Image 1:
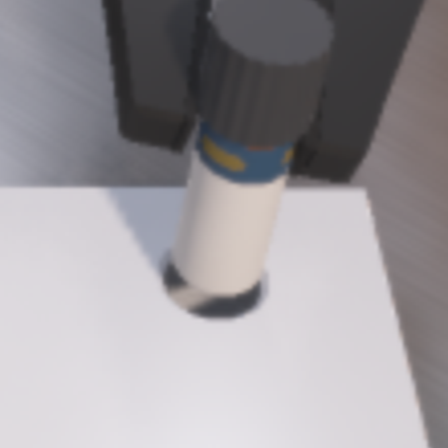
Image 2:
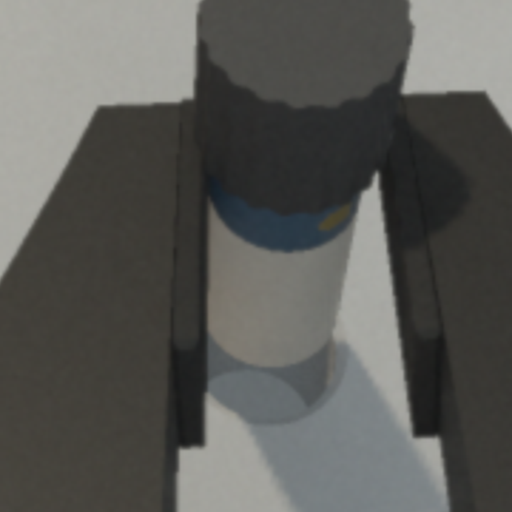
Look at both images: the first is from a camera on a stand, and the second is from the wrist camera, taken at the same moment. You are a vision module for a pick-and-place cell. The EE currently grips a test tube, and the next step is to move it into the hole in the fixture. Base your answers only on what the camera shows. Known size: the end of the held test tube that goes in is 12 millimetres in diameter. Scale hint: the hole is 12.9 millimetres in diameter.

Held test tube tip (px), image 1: x=216, y=264
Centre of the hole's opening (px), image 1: x=213, y=278
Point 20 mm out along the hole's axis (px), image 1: x=233, y=167
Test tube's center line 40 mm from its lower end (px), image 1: x=271, y=33
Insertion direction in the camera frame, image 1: [-0.10, 0.81, 0.57]
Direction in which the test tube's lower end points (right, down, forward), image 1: [-0.14, 0.81, 0.57]
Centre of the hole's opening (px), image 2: x=265, y=345
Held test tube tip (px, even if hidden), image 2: x=269, y=308
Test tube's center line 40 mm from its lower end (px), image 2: x=304, y=32
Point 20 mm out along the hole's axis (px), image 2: x=289, y=229
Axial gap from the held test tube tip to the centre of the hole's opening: 4.0 mm
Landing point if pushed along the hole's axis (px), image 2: x=265, y=329
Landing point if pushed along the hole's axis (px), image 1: x=212, y=286
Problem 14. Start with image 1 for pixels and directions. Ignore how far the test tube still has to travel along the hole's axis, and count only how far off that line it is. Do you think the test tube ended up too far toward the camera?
Yes
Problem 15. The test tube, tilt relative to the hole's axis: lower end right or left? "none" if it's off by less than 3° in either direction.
none
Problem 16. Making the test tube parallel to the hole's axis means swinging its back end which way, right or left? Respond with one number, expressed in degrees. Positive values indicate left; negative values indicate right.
2
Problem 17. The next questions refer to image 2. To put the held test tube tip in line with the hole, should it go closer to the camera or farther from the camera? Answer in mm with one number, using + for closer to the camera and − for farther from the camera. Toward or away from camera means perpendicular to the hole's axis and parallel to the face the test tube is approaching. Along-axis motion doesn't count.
1.5
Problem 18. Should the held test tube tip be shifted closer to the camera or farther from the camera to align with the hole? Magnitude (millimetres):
Closer, 1.5 mm
